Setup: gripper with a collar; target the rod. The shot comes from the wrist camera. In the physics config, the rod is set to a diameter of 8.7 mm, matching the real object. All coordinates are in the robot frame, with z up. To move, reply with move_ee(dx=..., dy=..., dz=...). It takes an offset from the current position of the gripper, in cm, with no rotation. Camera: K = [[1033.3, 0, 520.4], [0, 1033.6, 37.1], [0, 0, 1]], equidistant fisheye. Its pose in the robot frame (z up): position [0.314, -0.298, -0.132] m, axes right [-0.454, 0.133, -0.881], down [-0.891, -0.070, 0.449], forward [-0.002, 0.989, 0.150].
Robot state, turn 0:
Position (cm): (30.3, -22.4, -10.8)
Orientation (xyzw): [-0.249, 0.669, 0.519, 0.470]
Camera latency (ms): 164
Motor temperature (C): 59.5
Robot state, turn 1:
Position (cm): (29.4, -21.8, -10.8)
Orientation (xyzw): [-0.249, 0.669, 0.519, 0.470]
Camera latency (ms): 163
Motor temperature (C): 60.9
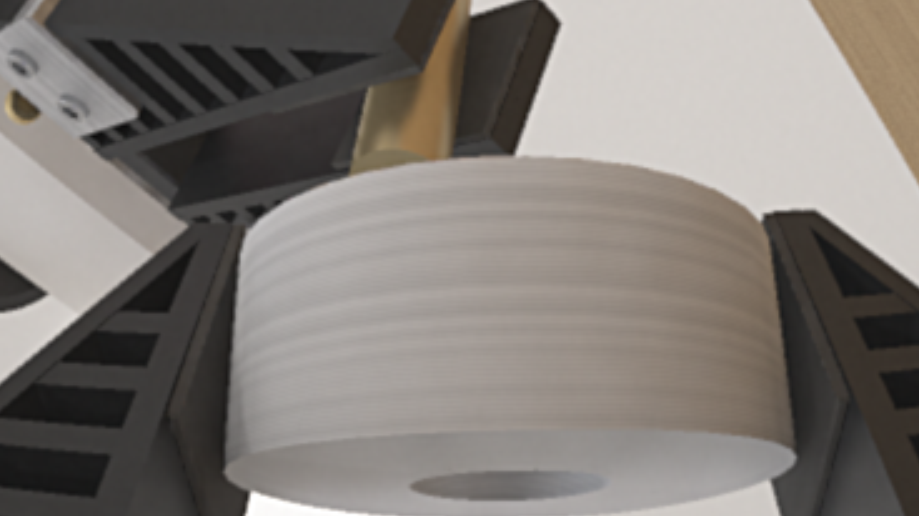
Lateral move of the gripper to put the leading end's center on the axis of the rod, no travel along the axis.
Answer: move_ee(dx=0.4, dy=-0.1, dz=0.9)
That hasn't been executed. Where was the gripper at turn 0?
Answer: (30.3, -22.4, -10.8)
